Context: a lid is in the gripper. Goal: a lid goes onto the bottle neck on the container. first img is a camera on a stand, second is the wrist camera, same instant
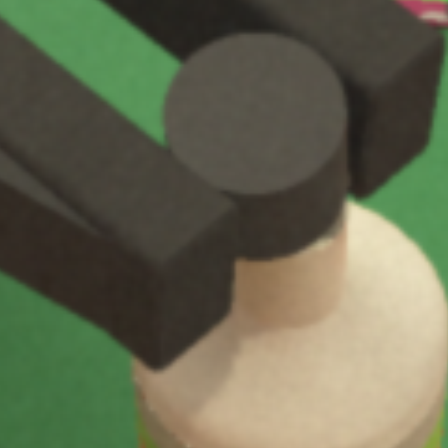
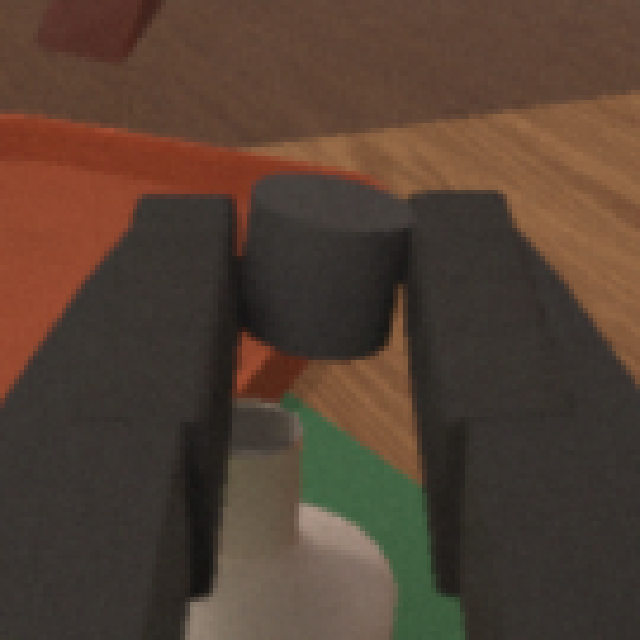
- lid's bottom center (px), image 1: [260, 184]
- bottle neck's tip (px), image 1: [291, 207]
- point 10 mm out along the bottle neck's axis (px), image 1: [292, 140]
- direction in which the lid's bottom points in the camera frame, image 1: [0.06, 0.44, 0.90]
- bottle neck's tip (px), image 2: [249, 426]
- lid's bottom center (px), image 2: [310, 327]
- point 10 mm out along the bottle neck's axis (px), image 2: [251, 335]
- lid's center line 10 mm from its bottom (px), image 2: [329, 228]
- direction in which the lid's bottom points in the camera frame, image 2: [-0.17, 0.96, 0.24]
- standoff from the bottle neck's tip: 10 mm
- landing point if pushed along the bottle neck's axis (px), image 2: [306, 421]
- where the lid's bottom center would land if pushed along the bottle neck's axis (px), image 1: [260, 252]
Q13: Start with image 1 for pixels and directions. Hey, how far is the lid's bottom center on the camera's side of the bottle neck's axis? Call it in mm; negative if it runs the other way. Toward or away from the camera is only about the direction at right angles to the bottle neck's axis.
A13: +5
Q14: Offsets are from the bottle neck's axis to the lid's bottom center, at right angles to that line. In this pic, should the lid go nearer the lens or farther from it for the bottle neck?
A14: Farther
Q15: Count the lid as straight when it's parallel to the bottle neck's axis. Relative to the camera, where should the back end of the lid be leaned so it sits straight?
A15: Away from the camera
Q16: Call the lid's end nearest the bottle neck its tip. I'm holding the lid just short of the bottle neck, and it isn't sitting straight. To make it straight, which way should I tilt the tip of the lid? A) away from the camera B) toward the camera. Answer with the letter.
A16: B
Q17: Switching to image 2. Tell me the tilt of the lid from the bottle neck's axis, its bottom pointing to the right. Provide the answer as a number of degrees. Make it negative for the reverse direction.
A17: -8
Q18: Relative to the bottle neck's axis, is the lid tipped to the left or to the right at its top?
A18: right
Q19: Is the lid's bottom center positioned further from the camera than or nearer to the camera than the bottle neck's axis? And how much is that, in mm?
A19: 1 mm further
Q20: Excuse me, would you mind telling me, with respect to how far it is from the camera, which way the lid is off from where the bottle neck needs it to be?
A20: Too far from the camera
